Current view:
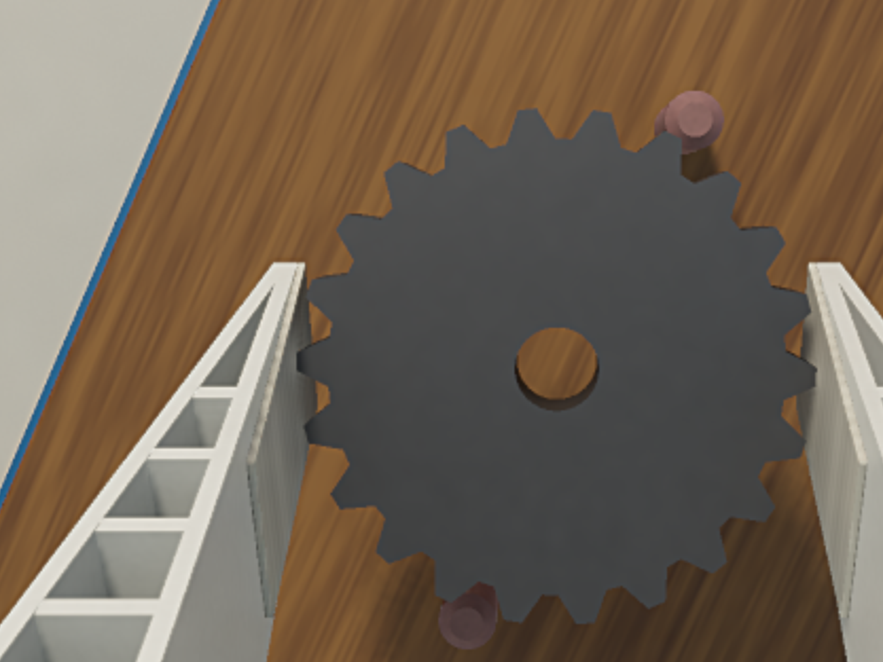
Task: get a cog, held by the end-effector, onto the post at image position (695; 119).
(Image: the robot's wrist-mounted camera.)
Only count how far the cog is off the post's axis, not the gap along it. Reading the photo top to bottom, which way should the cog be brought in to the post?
Toward the top
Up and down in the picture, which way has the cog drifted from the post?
Down
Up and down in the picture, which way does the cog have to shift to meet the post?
Up
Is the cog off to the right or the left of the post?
It's off to the left.
